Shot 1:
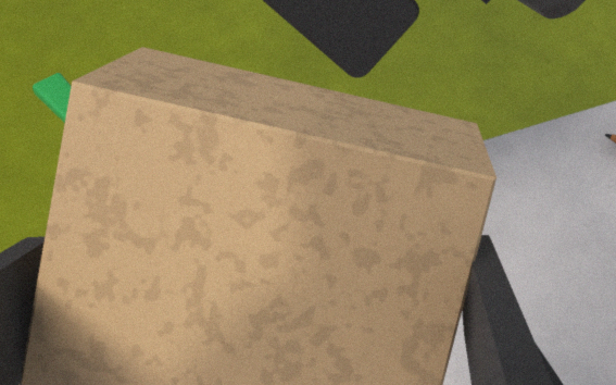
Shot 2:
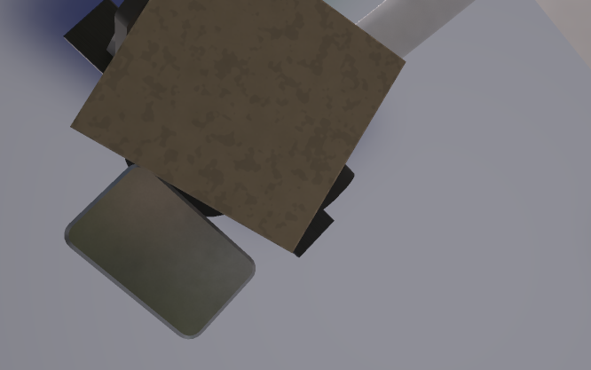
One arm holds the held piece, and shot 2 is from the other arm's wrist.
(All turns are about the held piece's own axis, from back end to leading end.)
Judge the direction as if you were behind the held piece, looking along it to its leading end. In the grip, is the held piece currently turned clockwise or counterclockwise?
clockwise
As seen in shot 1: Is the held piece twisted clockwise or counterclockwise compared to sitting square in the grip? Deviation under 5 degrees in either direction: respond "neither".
clockwise
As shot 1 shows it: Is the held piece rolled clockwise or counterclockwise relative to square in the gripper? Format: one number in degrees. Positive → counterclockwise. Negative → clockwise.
-13
